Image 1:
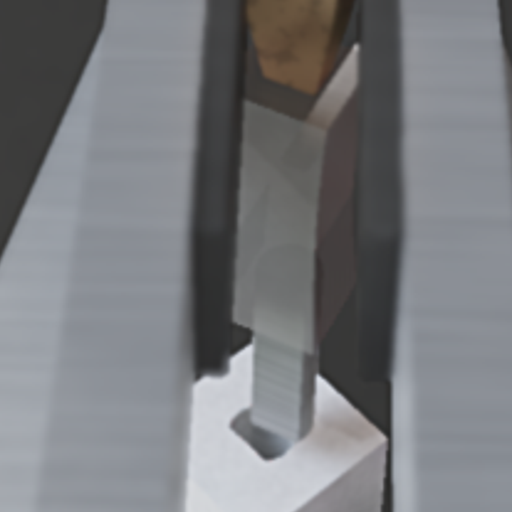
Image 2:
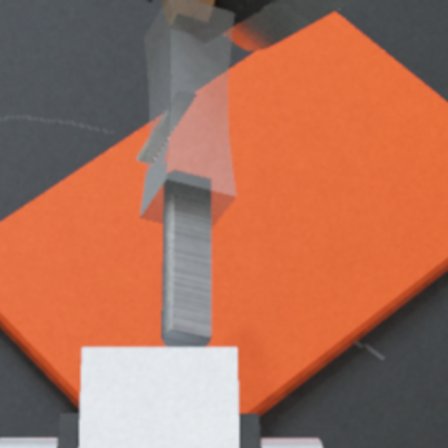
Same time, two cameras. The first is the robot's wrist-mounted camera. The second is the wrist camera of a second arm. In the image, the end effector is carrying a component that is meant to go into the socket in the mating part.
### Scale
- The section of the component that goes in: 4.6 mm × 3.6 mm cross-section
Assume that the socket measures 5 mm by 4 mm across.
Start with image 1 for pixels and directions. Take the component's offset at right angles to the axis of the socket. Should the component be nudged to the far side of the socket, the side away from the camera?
Yes
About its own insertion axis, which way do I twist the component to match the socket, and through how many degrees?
Clockwise, through 22 degrees.
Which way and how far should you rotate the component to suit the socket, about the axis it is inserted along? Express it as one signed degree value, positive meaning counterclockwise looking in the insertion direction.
-22°
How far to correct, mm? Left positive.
1 mm
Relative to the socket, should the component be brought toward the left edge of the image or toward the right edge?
It should be brought toward the left edge.
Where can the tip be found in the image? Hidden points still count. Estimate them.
[282, 420]
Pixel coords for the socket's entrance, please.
[262, 431]
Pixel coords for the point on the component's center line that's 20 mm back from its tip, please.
[290, 247]
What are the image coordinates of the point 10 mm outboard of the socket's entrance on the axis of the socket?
[264, 351]
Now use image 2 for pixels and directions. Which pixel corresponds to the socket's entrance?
[159, 384]
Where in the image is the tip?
[186, 339]
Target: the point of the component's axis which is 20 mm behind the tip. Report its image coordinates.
[187, 160]
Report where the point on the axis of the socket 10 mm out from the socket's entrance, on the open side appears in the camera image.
[159, 289]
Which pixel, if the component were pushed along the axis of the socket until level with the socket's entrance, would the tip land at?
[186, 382]
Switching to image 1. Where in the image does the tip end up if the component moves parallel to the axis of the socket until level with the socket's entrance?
[281, 454]
